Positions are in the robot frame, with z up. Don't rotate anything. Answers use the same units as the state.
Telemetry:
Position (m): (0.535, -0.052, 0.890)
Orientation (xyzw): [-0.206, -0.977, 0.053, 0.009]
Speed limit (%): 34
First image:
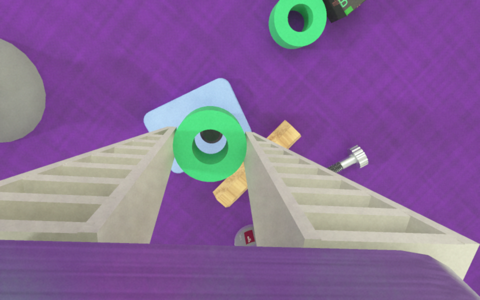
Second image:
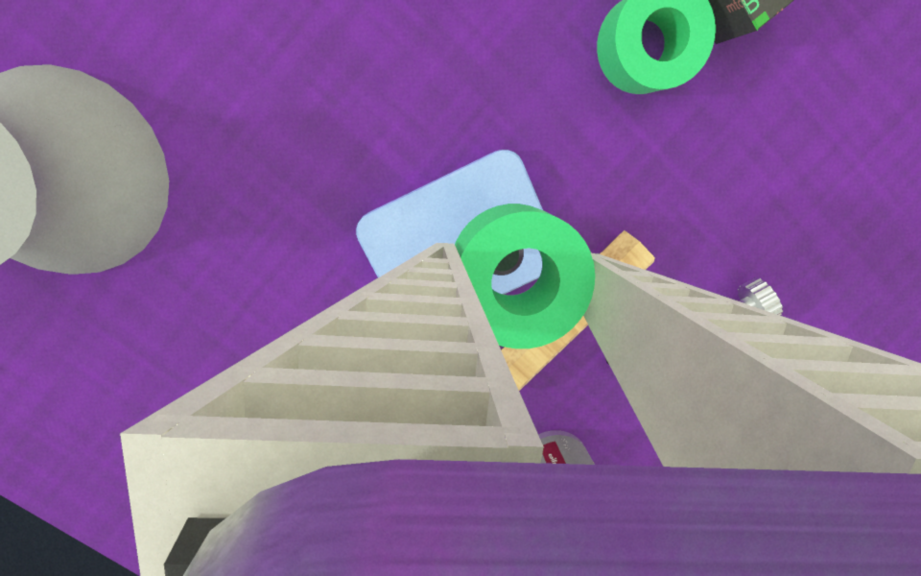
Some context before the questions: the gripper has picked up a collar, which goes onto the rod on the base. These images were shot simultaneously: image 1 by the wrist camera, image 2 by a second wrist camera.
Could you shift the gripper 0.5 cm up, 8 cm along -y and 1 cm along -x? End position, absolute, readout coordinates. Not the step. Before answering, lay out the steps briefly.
Now at (0.535, -0.052, 0.890)
Move by (-0.010, -0.080, 0.005)
x: 0.535 - 0.010 = 0.525
y: -0.052 - 0.080 = -0.132
z: 0.890 + 0.005 = 0.895
So: (0.525, -0.132, 0.895)
